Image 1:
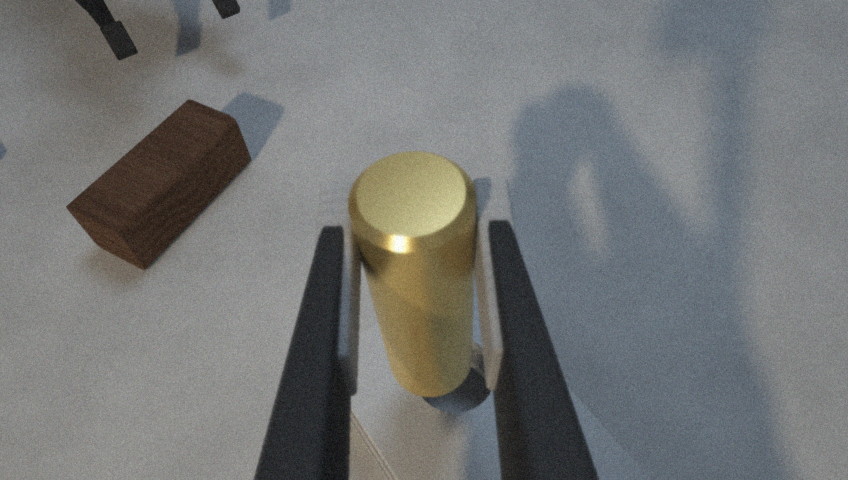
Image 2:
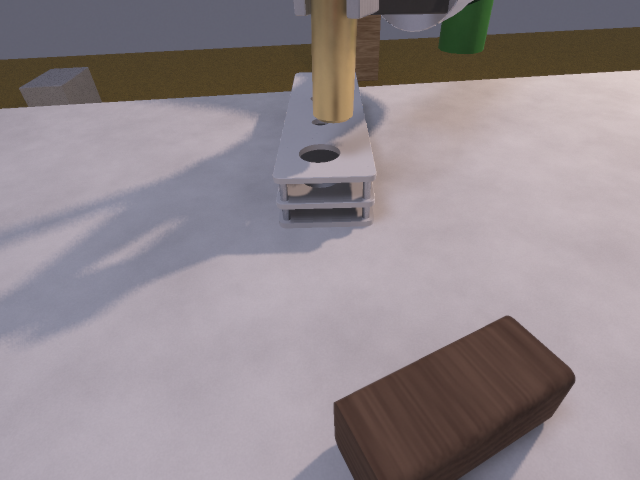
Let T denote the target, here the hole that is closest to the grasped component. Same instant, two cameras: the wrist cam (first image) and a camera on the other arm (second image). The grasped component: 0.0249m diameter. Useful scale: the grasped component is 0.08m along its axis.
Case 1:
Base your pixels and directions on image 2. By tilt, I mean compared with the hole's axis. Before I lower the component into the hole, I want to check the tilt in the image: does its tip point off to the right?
No
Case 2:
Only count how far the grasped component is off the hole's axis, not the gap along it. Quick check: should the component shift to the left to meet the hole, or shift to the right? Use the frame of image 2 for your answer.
It should shift to the left.
